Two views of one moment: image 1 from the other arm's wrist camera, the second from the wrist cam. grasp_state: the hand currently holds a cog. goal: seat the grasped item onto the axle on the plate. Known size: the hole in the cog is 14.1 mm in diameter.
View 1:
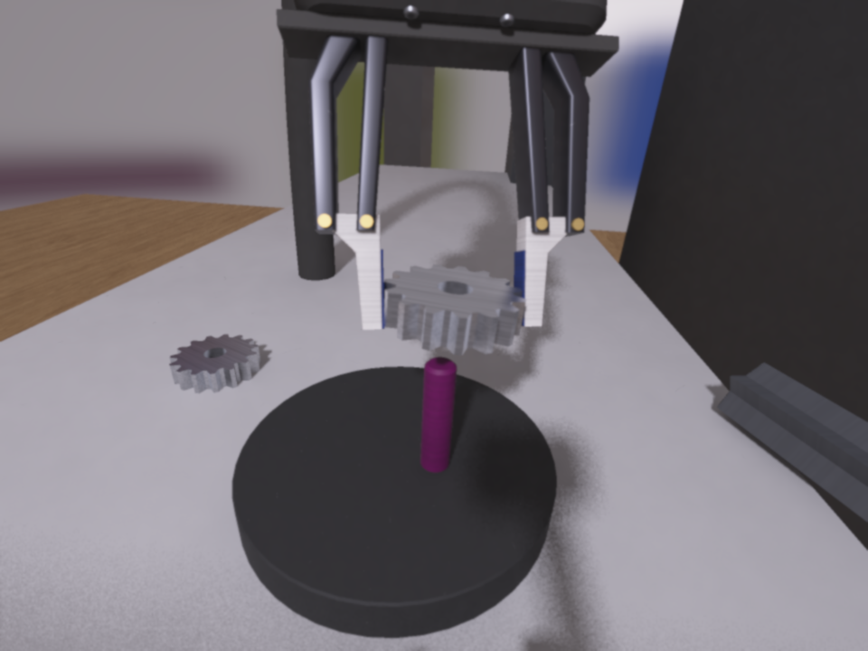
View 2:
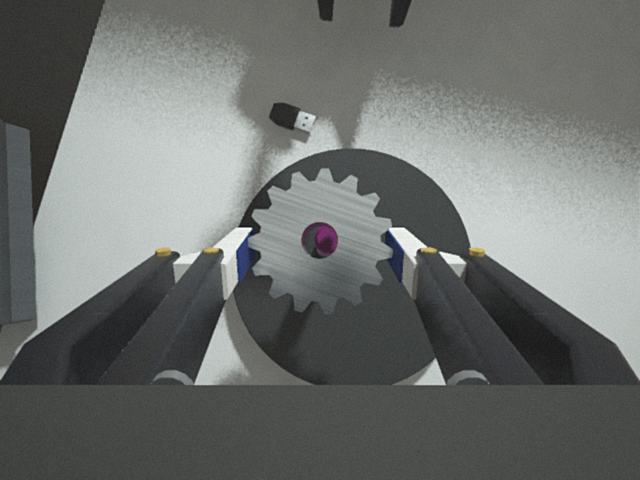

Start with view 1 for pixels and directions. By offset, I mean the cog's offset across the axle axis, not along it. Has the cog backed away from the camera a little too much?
Yes

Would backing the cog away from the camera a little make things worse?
Yes

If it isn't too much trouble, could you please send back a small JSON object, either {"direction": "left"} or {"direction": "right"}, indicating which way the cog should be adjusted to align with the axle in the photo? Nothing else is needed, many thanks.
{"direction": "left"}

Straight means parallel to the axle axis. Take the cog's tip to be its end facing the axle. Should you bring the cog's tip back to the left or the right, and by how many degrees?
The right, 3°

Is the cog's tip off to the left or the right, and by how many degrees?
The left, 3°

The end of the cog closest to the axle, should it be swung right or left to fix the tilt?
It should be swung right.
